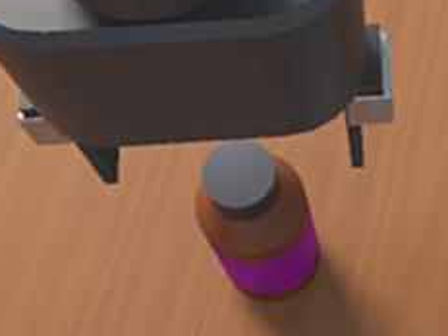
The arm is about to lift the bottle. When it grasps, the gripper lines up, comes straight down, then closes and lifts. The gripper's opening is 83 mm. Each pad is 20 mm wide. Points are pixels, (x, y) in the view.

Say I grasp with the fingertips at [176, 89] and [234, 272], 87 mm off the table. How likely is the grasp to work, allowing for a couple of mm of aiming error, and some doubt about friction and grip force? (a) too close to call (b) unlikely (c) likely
a
